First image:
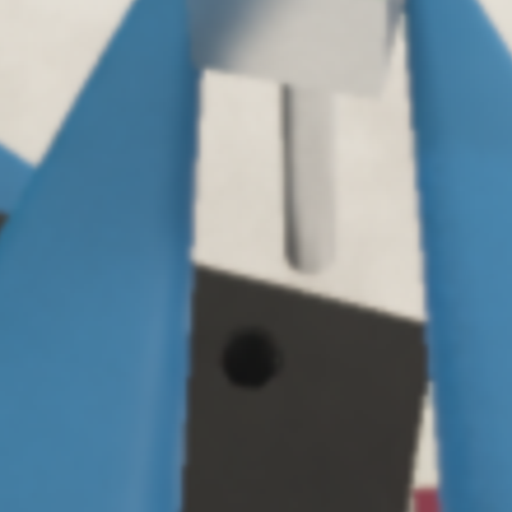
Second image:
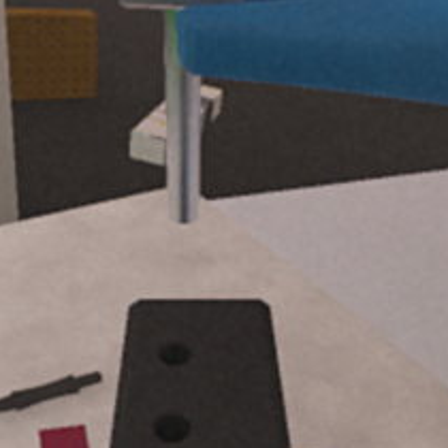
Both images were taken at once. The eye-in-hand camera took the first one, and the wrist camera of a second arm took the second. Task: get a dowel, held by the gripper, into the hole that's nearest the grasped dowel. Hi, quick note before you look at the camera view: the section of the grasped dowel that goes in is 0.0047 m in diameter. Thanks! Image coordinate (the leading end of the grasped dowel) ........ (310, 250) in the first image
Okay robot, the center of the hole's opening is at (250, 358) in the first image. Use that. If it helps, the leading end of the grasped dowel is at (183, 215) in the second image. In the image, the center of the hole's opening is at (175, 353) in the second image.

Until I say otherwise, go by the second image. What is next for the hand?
Swing the dowel's tail end 6° to the far side, pivoting on its tip. Shift the dowel 2 mm left and 4 mm to the near side. Then push it straight in.
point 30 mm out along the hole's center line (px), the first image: (278, 188)
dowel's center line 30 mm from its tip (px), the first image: (308, 33)
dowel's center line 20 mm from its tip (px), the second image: (183, 90)
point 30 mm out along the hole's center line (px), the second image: (170, 195)
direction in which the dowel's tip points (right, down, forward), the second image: [-0.05, 0.71, 0.70]
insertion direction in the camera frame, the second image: [-0.03, 0.78, 0.62]
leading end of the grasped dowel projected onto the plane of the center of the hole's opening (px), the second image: (186, 338)
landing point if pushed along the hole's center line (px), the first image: (283, 385)
